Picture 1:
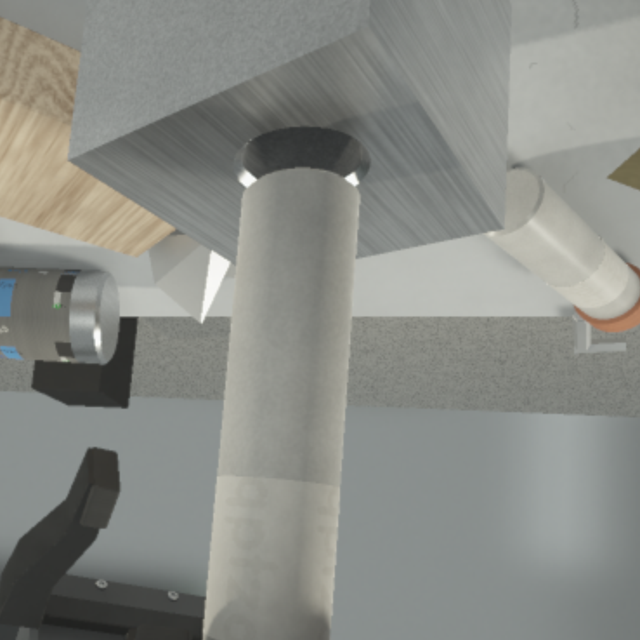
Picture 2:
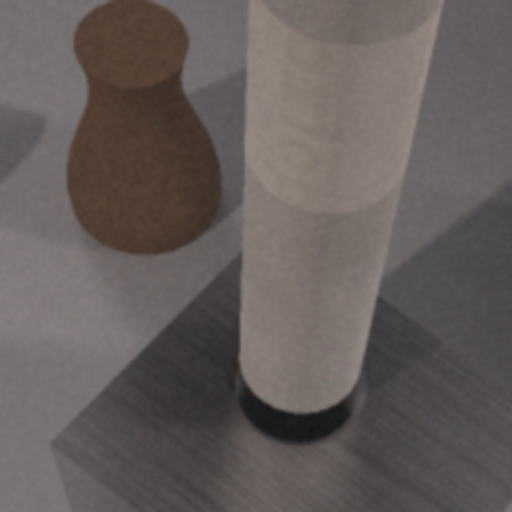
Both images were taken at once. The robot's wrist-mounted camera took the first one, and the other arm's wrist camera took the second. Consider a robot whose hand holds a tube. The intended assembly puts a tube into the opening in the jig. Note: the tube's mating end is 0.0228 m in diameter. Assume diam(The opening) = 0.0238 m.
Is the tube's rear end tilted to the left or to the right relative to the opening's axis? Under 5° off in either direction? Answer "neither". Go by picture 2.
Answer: neither
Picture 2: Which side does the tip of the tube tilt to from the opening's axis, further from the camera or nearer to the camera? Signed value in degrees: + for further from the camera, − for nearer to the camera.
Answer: 1
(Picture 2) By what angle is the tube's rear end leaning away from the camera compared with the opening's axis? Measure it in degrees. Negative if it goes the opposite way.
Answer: -1
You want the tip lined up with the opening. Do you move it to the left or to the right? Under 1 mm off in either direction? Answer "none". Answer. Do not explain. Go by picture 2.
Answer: none
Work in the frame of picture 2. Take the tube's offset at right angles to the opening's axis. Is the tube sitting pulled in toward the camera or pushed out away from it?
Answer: Pushed out away from the camera, 1 mm.
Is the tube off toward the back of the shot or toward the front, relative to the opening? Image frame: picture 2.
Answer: Toward the back
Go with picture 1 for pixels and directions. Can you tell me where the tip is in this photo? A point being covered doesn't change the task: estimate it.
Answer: (300, 195)
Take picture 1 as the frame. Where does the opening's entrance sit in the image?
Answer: (300, 166)
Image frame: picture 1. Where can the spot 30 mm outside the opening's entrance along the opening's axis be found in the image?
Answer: (289, 310)
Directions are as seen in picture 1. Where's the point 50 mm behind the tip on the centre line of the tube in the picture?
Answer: (280, 444)
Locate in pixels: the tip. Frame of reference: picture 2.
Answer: (300, 361)
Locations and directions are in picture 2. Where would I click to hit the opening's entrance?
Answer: (297, 383)
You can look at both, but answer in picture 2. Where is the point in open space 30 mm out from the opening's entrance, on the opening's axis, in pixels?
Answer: (308, 290)
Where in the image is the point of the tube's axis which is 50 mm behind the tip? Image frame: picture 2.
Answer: (322, 180)
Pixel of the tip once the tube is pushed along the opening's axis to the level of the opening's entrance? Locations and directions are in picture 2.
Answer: (298, 379)
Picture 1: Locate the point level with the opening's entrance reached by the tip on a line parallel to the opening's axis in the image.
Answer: (302, 164)
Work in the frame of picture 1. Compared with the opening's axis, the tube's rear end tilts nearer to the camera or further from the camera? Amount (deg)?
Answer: further, 1°
